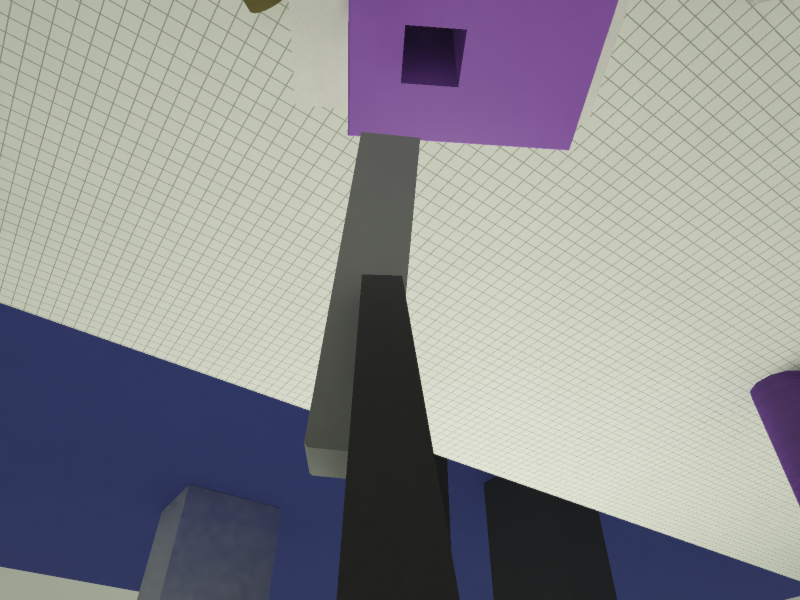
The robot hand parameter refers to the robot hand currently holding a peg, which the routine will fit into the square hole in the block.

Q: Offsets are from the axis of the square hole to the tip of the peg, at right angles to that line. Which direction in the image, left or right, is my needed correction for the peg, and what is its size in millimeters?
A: Right, 9.2 mm
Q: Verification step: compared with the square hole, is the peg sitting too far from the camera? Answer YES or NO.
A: YES
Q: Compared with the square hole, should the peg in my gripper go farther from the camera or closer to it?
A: It should go closer to the camera.
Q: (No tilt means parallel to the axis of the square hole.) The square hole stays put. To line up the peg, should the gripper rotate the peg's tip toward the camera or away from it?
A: Rotate the tip 5° away from the camera.
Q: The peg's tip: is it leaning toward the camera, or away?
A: toward
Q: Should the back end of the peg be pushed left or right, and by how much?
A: Right, 4°
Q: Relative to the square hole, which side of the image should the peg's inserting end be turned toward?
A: Left
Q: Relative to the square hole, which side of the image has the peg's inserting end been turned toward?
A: Right
